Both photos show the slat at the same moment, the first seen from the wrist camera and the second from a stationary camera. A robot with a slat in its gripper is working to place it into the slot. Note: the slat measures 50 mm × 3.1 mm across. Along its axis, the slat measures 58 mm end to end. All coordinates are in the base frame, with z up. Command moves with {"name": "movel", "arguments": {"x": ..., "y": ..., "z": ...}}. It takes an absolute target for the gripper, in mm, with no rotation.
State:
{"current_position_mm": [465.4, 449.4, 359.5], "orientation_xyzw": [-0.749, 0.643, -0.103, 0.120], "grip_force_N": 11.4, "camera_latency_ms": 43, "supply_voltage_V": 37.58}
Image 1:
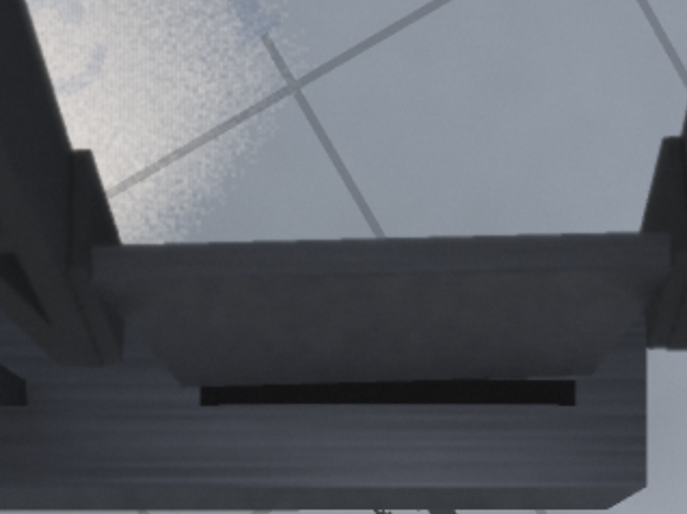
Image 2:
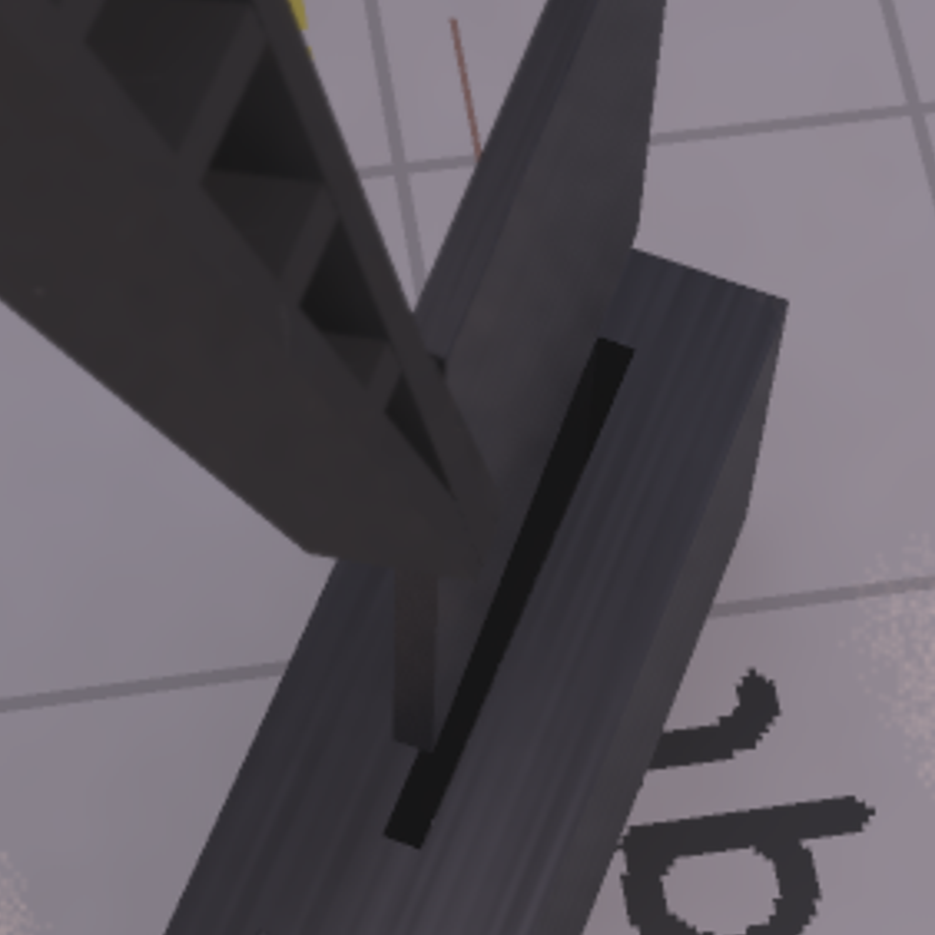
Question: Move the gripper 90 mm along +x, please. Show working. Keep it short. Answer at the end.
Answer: Now at [465.4, 449.4, 359.5]
Move by [90.0, 0.0, 0.0]
x: 465.4 + 90.0 = 555.4
y: 449.4 + 0.0 = 449.4
z: 359.5 + 0.0 = 359.5
Final answer: {"name": "movel", "arguments": {"x": 555.4, "y": 449.4, "z": 359.5}}
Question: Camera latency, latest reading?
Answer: 43 ms
